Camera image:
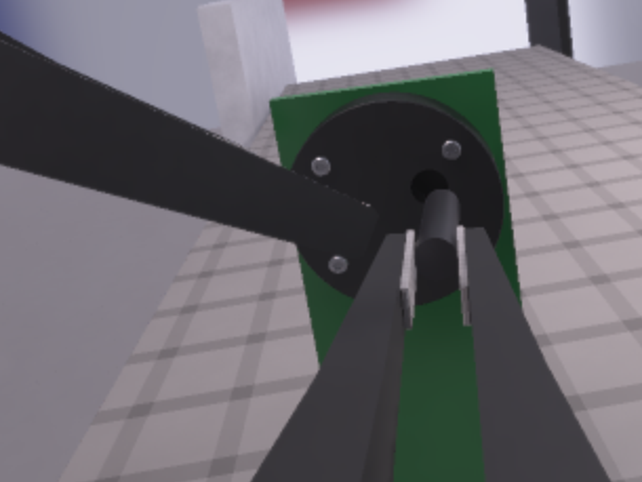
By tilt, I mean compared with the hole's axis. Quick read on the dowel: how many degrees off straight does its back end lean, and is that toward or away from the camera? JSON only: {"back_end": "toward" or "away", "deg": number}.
{"back_end": "toward", "deg": 4}

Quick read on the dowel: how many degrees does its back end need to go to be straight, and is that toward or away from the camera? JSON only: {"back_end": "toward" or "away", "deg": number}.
{"back_end": "away", "deg": 4}

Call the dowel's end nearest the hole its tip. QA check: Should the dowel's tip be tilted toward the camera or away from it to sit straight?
The tip should be tilted 4° toward the camera.

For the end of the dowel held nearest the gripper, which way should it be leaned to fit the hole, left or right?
right

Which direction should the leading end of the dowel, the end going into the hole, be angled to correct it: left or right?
left

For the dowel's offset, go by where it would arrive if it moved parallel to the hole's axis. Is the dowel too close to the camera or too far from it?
Too close

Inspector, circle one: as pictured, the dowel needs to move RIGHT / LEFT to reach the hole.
Left

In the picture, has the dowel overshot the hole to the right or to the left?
It has overshot to the right.
